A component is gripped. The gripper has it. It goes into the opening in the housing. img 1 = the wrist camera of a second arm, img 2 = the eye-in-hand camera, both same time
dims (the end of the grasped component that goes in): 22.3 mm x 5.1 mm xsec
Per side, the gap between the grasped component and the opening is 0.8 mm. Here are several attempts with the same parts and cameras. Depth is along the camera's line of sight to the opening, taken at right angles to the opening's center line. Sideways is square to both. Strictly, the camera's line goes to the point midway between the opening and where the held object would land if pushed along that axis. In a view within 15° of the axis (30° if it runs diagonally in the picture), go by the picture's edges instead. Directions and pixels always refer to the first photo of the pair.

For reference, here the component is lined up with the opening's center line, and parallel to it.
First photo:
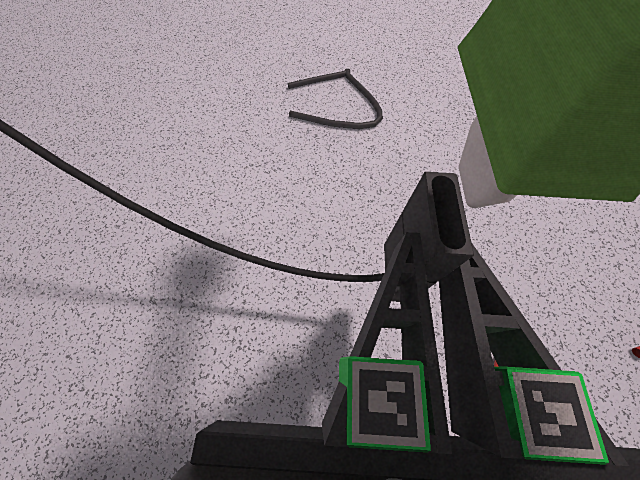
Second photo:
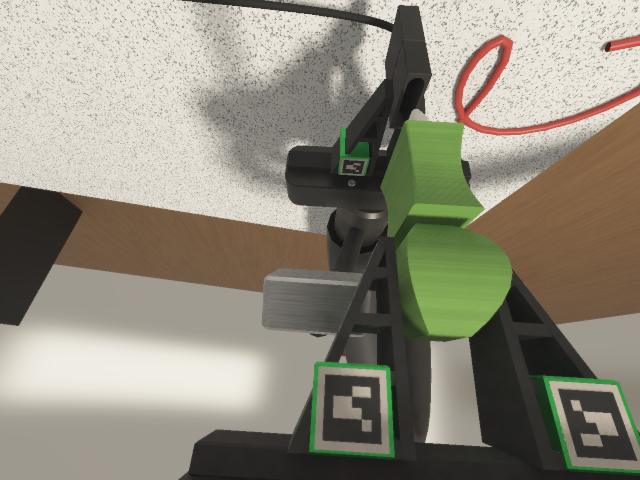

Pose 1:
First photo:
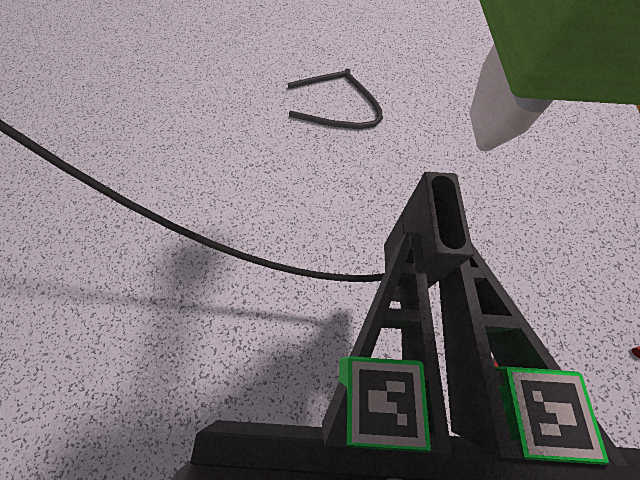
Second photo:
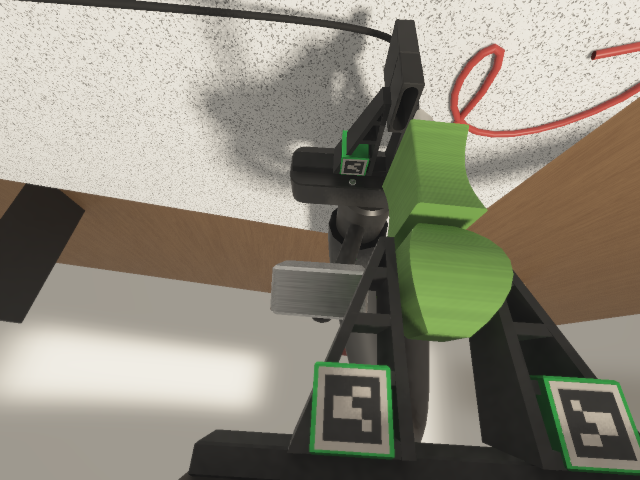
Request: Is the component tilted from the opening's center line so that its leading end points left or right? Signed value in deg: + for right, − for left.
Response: 1

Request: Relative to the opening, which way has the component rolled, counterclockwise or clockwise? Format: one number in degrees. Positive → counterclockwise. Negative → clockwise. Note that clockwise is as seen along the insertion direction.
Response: -2

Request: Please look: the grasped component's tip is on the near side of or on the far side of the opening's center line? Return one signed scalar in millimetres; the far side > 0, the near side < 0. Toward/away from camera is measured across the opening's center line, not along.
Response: 7.6

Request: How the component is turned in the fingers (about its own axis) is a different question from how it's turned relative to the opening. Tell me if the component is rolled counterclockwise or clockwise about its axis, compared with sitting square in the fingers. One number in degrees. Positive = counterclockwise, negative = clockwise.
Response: -2

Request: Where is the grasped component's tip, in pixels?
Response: x=479, y=129

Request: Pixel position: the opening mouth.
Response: x=447, y=209

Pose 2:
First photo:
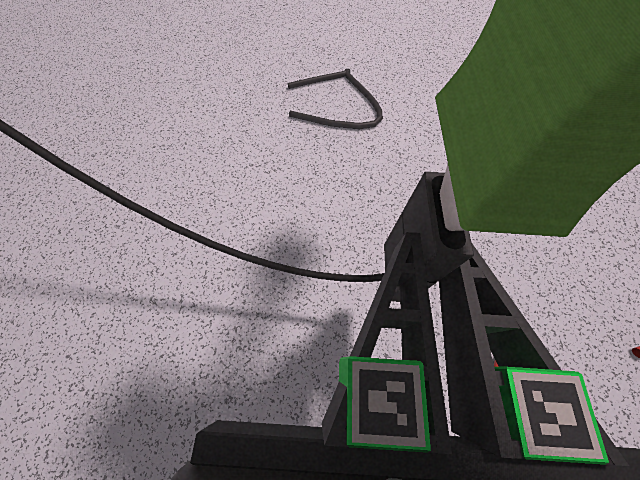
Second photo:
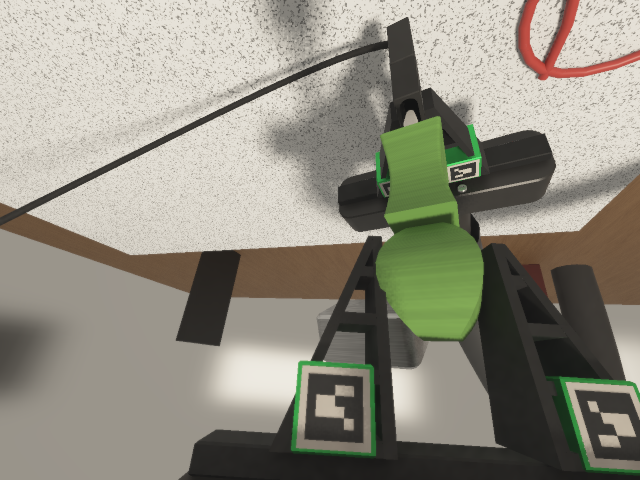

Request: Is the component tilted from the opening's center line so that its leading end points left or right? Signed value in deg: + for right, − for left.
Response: 0

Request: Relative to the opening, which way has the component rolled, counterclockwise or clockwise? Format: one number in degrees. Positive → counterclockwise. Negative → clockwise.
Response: 0

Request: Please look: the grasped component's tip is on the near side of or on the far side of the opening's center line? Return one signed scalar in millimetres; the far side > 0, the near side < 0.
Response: 0.0

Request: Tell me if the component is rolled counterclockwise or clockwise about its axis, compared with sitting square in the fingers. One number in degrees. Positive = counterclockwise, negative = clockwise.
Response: 28

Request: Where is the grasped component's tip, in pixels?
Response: x=447, y=209

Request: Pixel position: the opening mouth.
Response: x=447, y=209

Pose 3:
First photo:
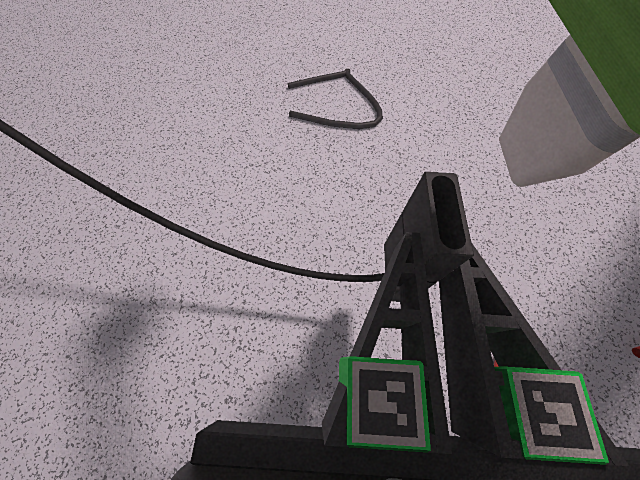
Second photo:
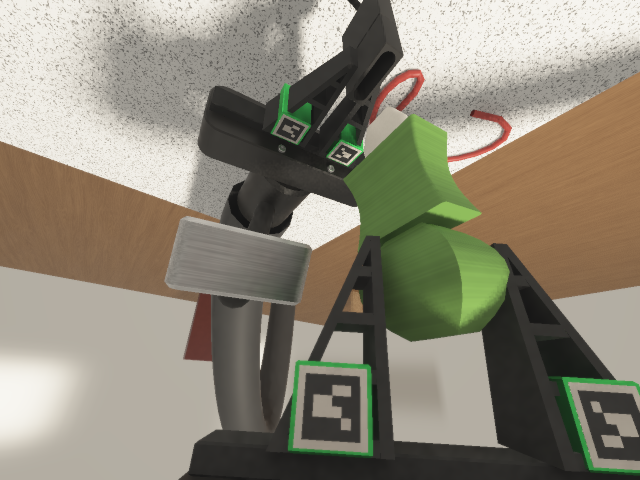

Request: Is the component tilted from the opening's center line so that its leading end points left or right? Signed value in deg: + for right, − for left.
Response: -5

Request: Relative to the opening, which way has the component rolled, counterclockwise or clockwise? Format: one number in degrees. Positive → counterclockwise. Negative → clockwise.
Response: -2

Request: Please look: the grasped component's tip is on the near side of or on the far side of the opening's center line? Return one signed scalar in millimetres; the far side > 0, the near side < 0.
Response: -0.1

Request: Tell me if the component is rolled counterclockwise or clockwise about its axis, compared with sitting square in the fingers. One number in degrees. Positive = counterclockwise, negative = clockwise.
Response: -31

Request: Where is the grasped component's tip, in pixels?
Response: x=511, y=160

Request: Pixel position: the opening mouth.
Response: x=447, y=209

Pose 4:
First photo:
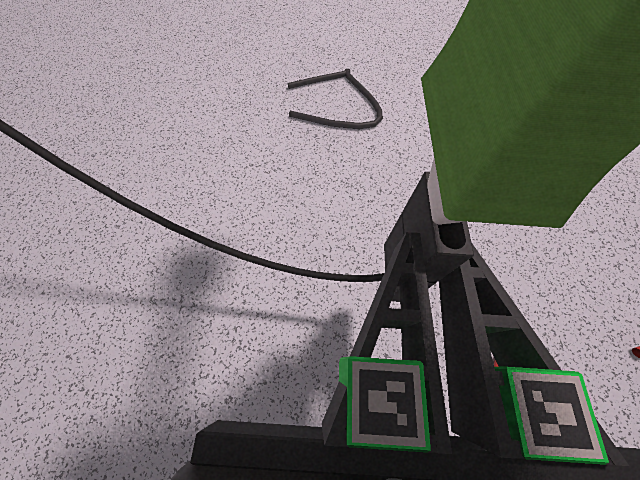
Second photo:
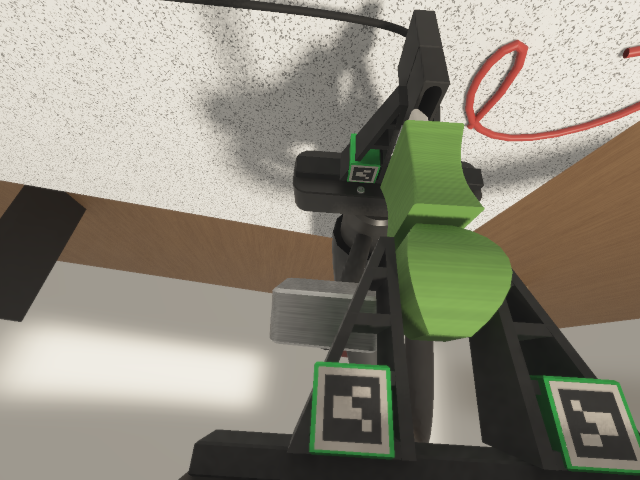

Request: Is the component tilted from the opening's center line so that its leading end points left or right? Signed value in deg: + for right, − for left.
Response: -1

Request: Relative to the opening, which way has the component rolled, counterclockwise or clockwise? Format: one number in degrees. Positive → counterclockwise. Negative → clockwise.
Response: 0

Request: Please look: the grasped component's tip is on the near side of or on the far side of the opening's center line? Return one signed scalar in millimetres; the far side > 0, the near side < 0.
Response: -4.3

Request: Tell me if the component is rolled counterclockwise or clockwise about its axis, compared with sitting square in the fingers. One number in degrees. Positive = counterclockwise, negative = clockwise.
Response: 0

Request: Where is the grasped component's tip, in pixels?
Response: x=435, y=201

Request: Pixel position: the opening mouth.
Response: x=447, y=209
